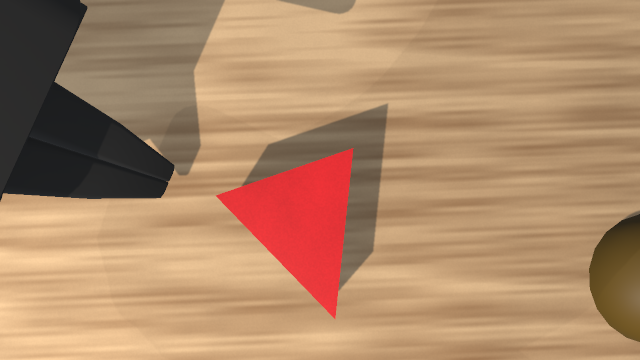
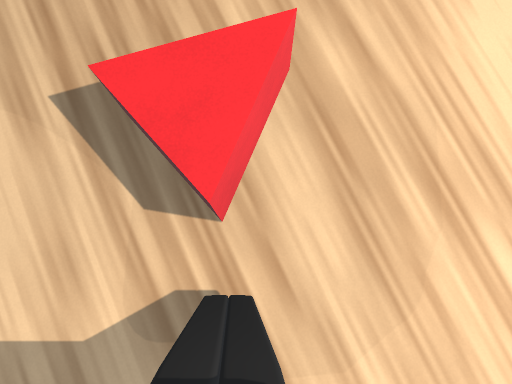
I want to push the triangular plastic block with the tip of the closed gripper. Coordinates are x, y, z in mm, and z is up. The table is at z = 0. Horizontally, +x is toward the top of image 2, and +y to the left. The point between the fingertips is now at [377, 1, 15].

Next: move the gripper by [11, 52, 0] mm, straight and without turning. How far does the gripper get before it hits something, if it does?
All the way

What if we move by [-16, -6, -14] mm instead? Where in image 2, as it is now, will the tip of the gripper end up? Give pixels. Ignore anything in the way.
[249, 349]
